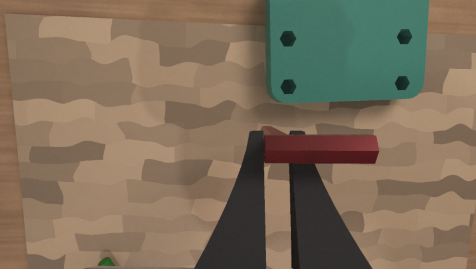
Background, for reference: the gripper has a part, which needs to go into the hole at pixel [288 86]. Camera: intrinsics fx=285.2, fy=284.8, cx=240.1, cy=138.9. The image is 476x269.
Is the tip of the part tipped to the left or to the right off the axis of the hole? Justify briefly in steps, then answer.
Tip at (266, 133)
50 mm back along its center line: (273, 140)
If it were straight, that would be at (289, 149)
The difference has a component of 16.3 px to the left
At about 2.49 px/mm, that's 16.3 / 2.49 = 6.5 mm
Its tail end leans asin(6.5 / 50) = 7° that way, so its tip points to the right
=> right
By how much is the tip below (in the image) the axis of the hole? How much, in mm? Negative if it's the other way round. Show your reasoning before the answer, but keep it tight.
Tip at (266, 133), hole at (288, 86)
Gap along the axis ≈ 14.3 mm
Pushed straight in, it lands at (262, 130)
Its miss has a component of 43.4 px toward the bottom of the picture
Scale that way ≈ 1.64 px/mm
Offset = 43.4 / 1.64 = 26.5 mm
=> 26.5
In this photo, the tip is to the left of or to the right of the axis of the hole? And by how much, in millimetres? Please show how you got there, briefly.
Tip at (266, 133), hole at (288, 86)
Gap along the axis ≈ 14.3 mm
Pushed straight in, it lands at (262, 130)
Its miss has a component of 25.4 px to the left
Scale that way ≈ 1.61 px/mm
Offset = 25.4 / 1.61 = 15.8 mm
=> 15.8 mm left
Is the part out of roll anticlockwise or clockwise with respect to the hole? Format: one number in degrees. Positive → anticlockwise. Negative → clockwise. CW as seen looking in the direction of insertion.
-2
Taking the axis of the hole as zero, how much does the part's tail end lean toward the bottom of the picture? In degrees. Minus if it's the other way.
-4
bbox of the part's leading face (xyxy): [259, 127, 273, 139]
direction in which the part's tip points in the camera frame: [0.04, -0.08, 1.00]
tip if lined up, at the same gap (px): (295, 85)
